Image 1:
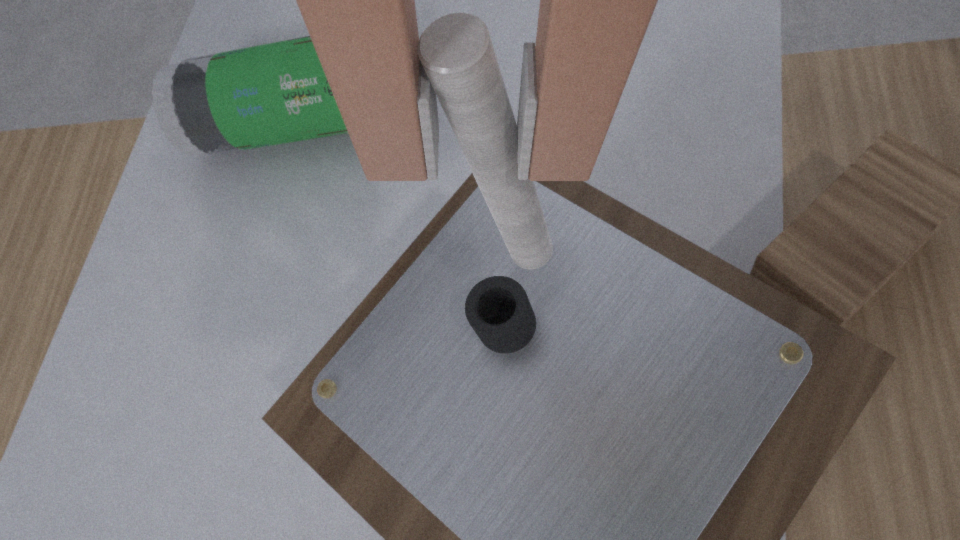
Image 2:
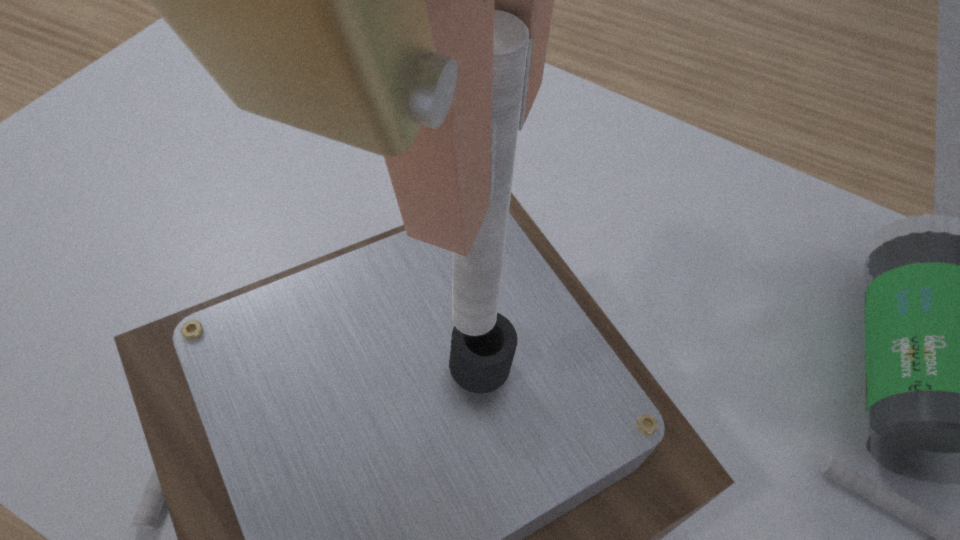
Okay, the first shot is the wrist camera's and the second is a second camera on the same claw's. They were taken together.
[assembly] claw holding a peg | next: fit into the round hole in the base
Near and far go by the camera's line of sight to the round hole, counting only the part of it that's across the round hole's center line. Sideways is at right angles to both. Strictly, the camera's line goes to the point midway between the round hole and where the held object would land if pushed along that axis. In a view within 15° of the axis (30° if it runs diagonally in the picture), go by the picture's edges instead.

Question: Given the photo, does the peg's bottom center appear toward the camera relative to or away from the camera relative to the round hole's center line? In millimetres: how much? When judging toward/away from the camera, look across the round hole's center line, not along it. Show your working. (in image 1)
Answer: Image 1: bottom at [531, 250], round hole at [496, 305]
Image 2: bottom at [474, 317], round hole at [484, 337]
Let g be the gap along the axis, d the offset away from image 1's camera, and s the offset to the right in image 1
s ≈ 12.4 mm
In image 1 it looks 6.5 mm out along the axis: 0.4 g + 0.91 d - 0.09 s = 6.5
In image 2 it looks -2.8 mm across the axis (right is positive): 0.99 d + 0.16 s = -2.8
Solving: g = 30.0 mm, d = -4.8 mm
Answer: 4.8 mm toward
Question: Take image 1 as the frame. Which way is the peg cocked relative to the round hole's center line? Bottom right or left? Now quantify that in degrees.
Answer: 1 degree right
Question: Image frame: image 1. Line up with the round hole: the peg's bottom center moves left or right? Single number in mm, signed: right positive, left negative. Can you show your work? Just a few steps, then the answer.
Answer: Bottom at [531, 250], round hole at [496, 305]
Gap along the axis ≈ 30.0 mm
Pushed straight in, it lands at [548, 301]
Its miss has a component of 49.6 px right
Scale that way ≈ 4.0 px/mm
Offset = 49.6 / 4.0 = 12.4 mm
Answer: -12.4
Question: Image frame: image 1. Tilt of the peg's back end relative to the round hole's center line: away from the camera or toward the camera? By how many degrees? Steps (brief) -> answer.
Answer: Bottom at [531, 250]
50 mm back along its center line: [479, 112]
If it were straight, that would be at [482, 98]
The difference has a component of 11.6 px toward the camera
At about 5.66 px/mm, that's 11.6 / 5.66 = 2.0 mm
Its back end leans asin(2.0 / 50) = 2° that way, so its bottom points away from the camera
Answer: 2 degrees toward
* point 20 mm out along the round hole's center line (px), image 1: [479, 273]
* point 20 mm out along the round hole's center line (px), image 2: [492, 293]
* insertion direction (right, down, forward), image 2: [-0.08, 0.57, 0.82]
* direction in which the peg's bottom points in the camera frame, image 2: [-0.04, 0.59, 0.81]
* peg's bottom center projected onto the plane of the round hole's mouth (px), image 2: [464, 382]
